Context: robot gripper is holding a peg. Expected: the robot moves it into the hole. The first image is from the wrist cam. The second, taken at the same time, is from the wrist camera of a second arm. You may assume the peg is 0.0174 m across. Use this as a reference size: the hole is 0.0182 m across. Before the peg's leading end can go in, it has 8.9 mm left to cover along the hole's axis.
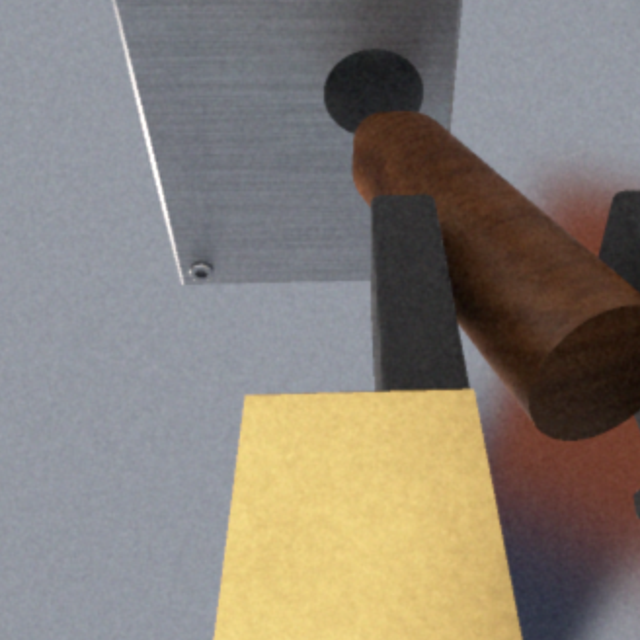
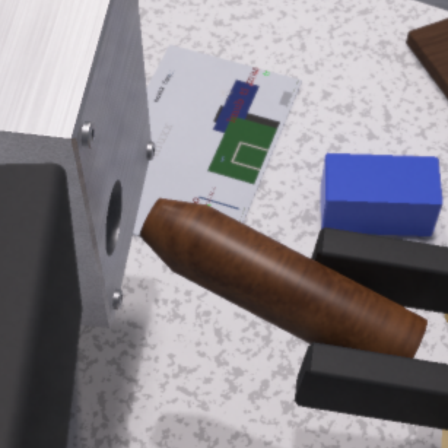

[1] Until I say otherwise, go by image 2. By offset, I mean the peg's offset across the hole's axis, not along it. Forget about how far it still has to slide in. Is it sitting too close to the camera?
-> Yes

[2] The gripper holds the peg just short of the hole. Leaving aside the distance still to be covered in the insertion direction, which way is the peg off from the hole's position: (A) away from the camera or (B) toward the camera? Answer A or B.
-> B

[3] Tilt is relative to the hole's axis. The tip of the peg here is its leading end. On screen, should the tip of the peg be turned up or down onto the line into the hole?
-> down

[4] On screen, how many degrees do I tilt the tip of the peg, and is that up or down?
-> 21°, down

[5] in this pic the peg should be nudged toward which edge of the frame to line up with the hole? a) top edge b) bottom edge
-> b

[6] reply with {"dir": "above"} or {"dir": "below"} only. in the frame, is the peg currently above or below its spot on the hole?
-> {"dir": "above"}
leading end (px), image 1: (380, 139)
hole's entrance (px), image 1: (373, 95)
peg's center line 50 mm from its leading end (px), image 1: (522, 289)
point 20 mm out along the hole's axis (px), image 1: (378, 160)
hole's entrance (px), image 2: (114, 218)
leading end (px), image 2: (149, 217)
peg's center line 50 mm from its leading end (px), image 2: (343, 318)
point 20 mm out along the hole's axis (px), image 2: (198, 228)
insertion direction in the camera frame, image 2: [-0.99, -0.12, 0.07]
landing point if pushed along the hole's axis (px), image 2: (111, 212)
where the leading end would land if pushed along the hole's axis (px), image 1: (378, 112)
